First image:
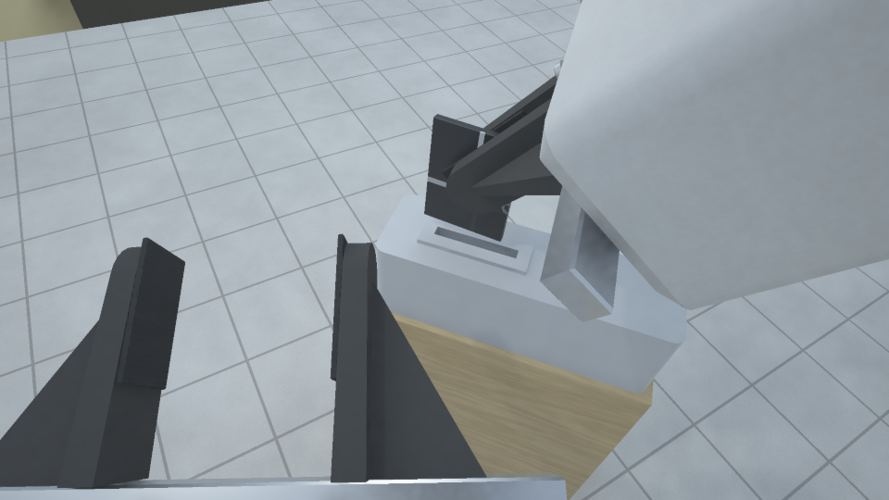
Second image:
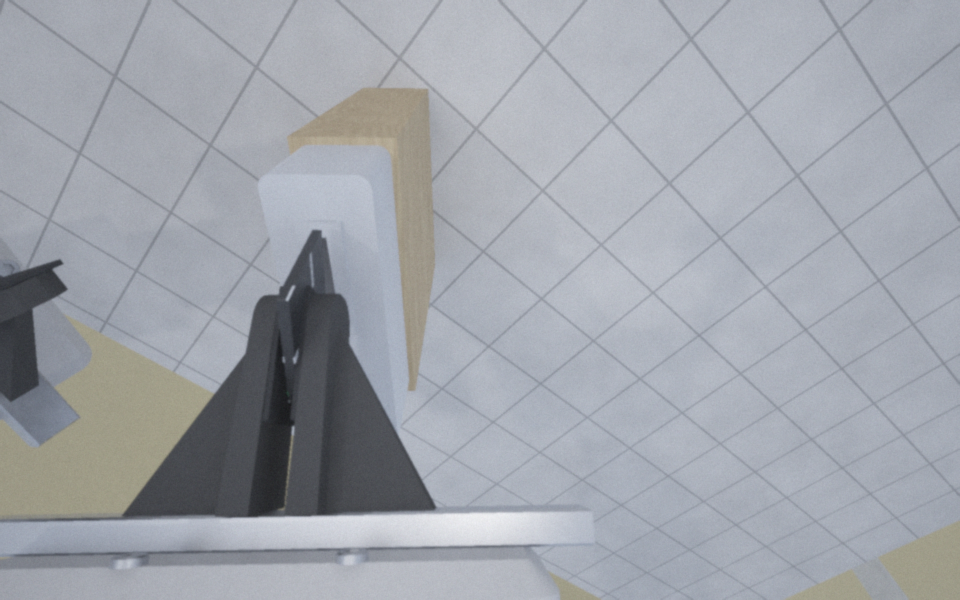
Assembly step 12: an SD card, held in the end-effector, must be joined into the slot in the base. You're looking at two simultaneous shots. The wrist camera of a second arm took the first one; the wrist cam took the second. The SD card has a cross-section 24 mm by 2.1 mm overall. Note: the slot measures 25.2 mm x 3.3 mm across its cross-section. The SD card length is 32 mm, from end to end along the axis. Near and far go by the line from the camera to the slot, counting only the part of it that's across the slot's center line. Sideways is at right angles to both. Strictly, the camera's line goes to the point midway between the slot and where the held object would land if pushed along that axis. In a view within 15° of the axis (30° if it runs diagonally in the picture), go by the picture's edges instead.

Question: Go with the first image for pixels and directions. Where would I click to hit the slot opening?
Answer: [476, 242]
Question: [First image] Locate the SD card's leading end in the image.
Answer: [462, 226]
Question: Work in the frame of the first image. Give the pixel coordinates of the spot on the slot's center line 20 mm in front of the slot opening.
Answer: [485, 191]
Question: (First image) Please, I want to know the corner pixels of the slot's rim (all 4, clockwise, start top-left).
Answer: [437, 226], [518, 250], [516, 258], [434, 233]
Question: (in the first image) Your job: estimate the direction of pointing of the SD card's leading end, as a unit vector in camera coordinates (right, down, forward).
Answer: [-0.10, 0.72, 0.69]
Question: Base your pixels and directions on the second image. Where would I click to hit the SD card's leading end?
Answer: [320, 275]
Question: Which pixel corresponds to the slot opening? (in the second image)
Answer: [327, 282]
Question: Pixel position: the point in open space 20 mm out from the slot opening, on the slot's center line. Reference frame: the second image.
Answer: [303, 326]
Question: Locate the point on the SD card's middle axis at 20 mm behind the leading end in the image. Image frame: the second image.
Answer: [302, 319]
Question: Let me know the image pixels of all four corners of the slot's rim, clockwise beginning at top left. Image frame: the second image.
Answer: [312, 237], [326, 237], [340, 323], [328, 323]
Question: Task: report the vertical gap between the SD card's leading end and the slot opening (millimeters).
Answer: 4.7
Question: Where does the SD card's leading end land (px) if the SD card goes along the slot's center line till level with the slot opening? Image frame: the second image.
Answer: [325, 266]
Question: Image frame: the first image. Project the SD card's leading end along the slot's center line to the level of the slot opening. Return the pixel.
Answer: [461, 237]
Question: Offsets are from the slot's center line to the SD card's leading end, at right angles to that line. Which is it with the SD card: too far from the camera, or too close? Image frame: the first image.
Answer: Too far from the camera, 1.1 mm.
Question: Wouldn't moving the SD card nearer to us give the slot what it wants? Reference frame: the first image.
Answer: Yes
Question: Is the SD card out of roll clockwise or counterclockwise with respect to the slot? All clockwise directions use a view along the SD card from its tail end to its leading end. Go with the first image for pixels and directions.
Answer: clockwise
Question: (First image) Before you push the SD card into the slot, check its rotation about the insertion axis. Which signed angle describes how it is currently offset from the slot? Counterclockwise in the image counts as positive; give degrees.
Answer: -5°
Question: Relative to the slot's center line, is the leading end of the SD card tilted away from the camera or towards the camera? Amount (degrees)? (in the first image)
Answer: 5 degrees towards
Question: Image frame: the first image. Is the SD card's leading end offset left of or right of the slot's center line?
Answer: left
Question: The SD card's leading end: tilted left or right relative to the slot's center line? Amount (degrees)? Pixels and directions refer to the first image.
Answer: 1 degree left
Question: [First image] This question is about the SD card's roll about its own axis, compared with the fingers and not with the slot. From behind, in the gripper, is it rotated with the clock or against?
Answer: with
